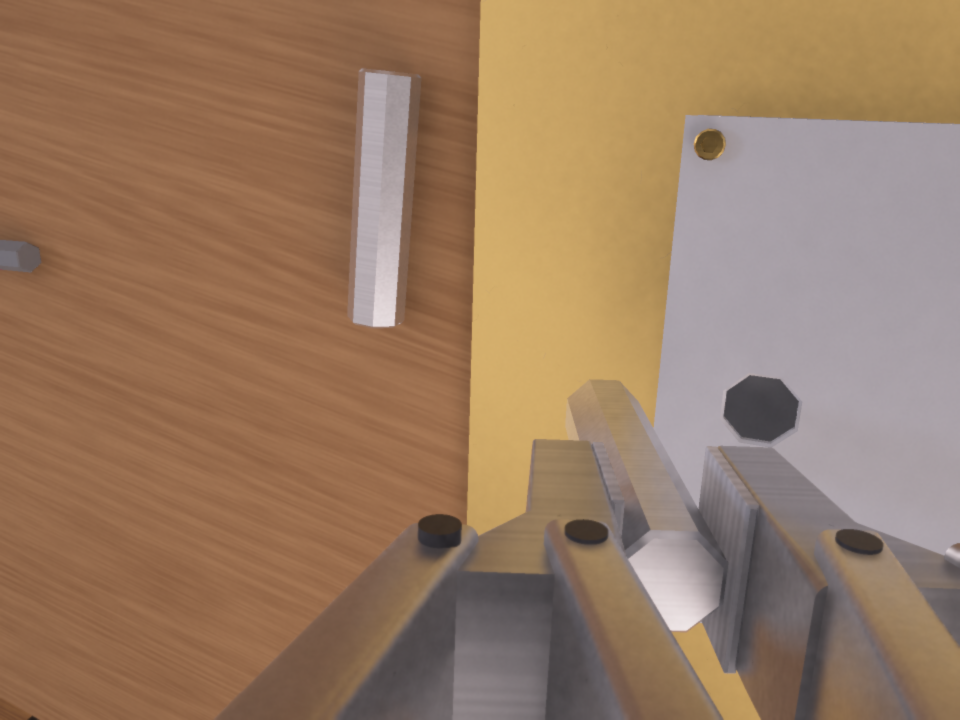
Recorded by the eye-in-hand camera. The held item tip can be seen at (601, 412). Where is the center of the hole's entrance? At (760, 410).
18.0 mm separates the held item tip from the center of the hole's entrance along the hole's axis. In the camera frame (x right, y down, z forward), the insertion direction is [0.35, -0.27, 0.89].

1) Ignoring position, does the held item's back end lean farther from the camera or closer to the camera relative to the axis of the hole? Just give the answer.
Closer
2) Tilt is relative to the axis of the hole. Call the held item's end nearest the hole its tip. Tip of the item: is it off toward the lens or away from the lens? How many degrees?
Away from the lens, 7°
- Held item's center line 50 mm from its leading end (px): (646, 524)
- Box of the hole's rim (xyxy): [723, 376, 798, 444]
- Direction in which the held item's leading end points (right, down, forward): [0.00, -0.27, 0.96]
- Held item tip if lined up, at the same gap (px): (755, 441)
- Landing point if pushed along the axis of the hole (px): (618, 386)
